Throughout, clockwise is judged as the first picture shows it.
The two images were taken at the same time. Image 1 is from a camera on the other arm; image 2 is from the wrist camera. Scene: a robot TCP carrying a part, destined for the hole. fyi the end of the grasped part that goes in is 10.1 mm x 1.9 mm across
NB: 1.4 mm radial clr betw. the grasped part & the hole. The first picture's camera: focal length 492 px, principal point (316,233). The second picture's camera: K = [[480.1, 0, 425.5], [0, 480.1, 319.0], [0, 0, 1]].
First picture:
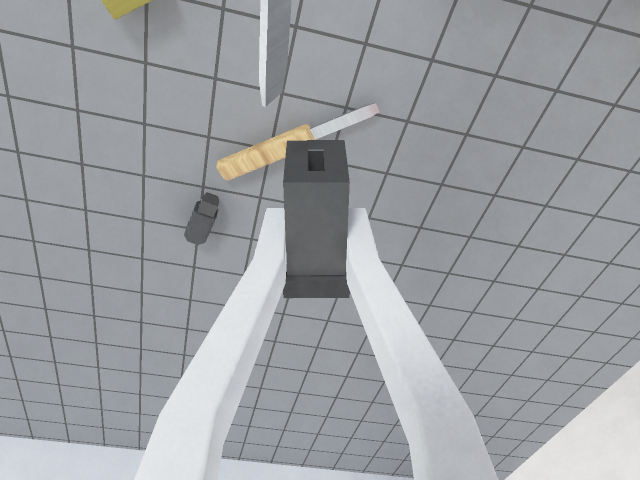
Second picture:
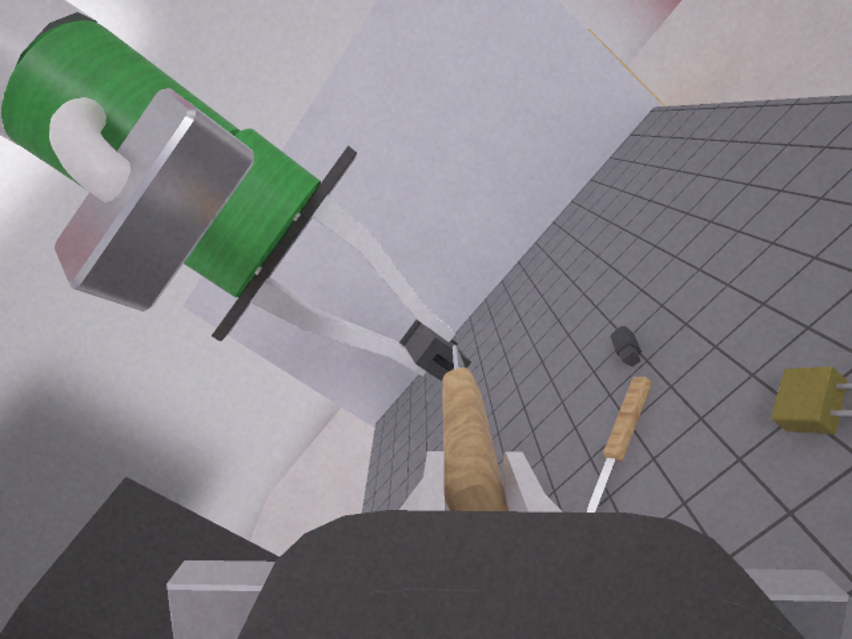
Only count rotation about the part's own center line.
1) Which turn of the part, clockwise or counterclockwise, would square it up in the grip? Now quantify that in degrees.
23° clockwise
